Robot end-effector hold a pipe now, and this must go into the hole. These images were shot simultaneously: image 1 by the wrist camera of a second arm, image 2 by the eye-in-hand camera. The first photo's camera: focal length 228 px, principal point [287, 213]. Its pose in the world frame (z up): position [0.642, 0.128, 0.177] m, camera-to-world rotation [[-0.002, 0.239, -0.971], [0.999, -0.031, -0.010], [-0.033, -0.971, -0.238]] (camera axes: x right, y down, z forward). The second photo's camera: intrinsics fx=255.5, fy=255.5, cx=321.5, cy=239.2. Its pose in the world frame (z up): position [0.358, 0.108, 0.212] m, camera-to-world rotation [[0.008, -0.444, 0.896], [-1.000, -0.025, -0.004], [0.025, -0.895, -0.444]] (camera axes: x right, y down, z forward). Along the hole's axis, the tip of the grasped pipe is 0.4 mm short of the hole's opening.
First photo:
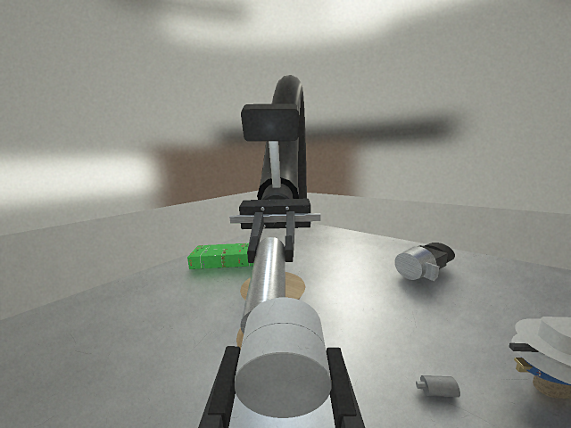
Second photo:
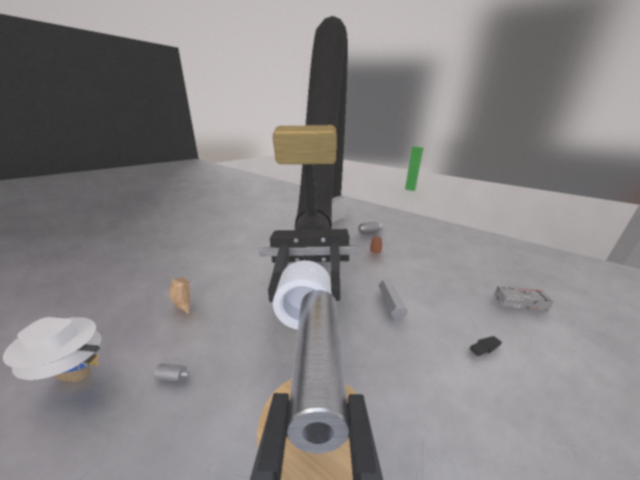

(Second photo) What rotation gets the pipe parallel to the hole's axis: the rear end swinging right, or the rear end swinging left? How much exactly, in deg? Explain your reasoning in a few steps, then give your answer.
Leading end at [318, 305]
50 mm back along its center line: [318, 351]
If it were straight, that would be at [317, 352]
The difference has a component of 1.2 px right
At about 1.61 px/mm, that's 1.2 / 1.61 = 0.7 mm
Its rear end leans asin(0.7 / 50) = 1° that way, so its leading end points left
So: Left, 1°
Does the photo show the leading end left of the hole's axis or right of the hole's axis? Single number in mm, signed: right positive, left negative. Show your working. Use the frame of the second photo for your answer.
Leading end at [318, 305], hole at [302, 305]
Gap along the axis ≈ 0.4 mm
Pushed straight in, it lands at [318, 305]
Its miss has a component of 15.9 px right
Scale that way ≈ 1.24 px/mm
Offset = 15.9 / 1.24 = 12.8 mm
So: +12.8
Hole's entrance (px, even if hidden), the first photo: [283, 327]
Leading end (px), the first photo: [263, 326]
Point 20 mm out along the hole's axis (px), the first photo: [284, 304]
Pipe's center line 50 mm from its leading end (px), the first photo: [268, 277]
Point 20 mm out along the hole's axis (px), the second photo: [300, 321]
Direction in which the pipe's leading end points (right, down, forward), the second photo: [-0.01, -0.34, 0.94]
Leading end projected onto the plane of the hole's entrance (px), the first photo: [263, 326]
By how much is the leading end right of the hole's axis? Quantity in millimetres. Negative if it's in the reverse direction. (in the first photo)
-13.0
